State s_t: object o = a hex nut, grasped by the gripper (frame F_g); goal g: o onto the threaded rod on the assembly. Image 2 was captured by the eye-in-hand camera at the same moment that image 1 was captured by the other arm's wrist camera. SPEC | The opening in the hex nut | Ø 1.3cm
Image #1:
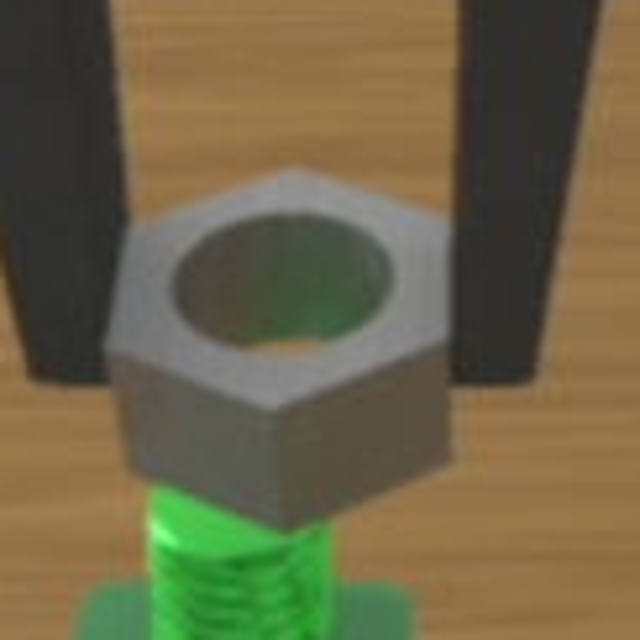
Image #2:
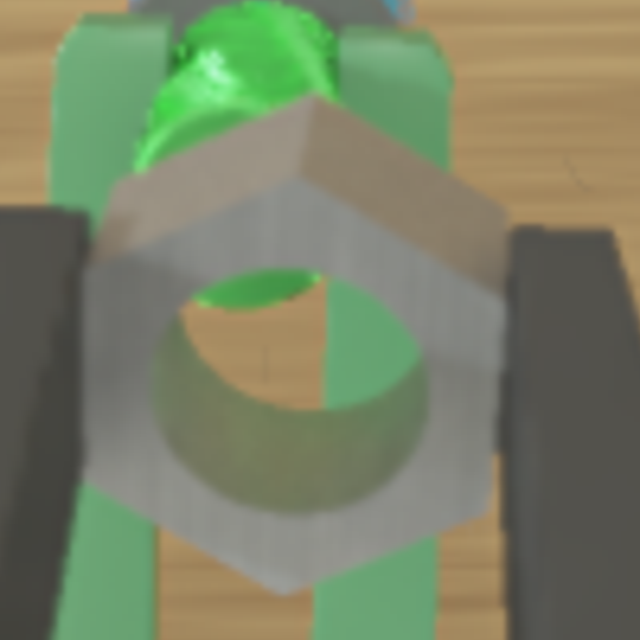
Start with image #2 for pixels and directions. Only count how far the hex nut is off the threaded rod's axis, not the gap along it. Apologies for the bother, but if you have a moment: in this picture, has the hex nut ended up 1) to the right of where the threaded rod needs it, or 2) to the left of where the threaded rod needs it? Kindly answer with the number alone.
1

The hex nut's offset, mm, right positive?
4.1 mm

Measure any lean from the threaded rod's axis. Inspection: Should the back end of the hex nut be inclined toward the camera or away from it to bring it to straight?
The back end should be inclined 6.6° toward the camera.

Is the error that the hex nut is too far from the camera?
Yes

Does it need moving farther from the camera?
No.

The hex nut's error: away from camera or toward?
Away from the camera.

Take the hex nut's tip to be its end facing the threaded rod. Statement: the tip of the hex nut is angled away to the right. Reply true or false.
true

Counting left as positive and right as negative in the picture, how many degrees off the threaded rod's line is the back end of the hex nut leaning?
2.2°

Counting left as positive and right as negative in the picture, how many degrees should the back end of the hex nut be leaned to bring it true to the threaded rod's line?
-2.2°
